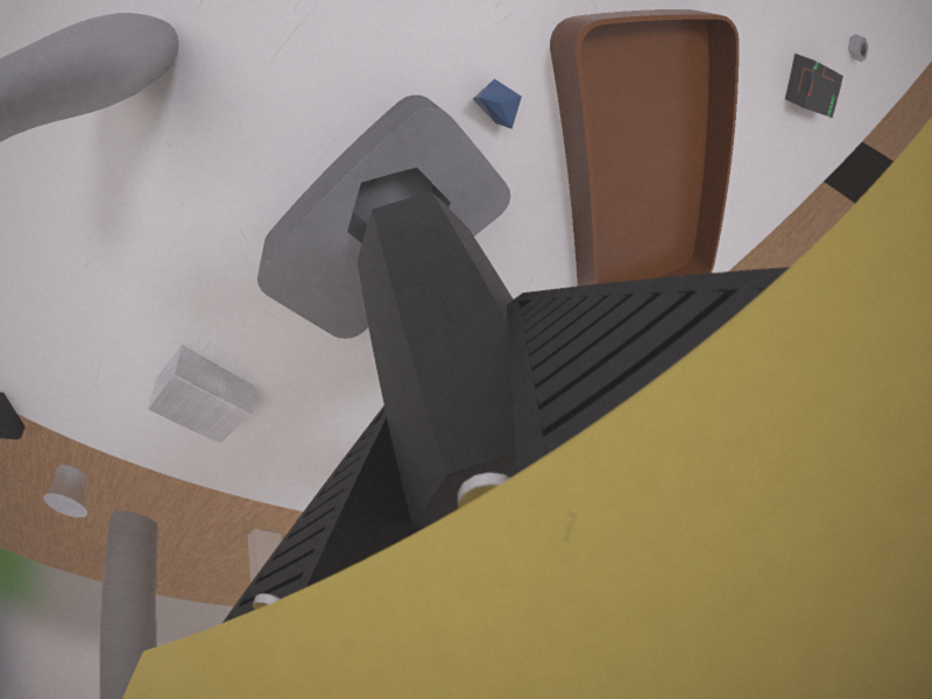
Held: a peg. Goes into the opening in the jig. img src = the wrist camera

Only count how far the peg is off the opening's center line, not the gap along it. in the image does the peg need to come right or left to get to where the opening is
left
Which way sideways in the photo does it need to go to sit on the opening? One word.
left
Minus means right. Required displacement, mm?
1.1 mm
